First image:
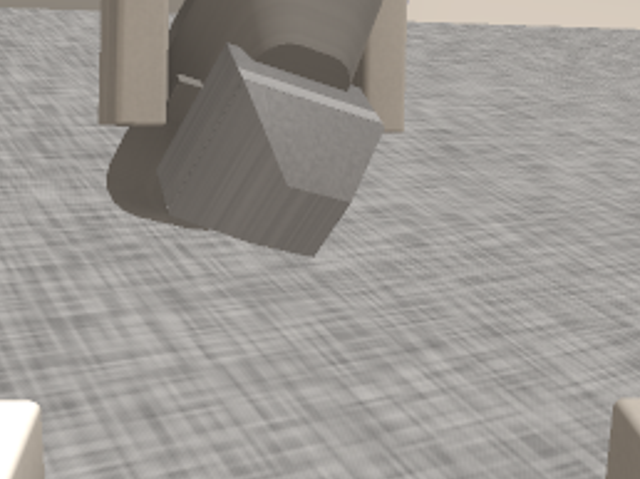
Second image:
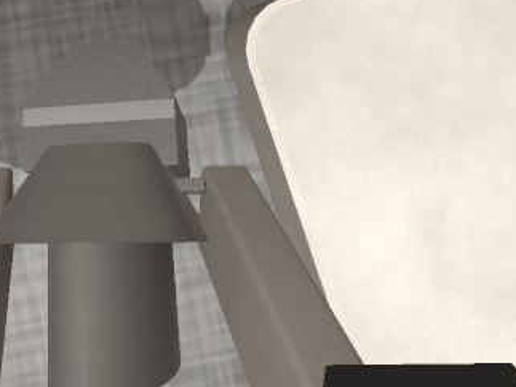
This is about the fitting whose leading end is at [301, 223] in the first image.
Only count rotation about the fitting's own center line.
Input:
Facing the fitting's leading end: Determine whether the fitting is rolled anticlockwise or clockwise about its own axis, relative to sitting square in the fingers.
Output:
clockwise
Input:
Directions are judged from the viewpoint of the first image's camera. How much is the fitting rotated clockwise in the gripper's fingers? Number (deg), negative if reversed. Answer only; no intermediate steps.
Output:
16
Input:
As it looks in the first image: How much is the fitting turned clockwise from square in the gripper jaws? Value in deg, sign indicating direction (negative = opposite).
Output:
16
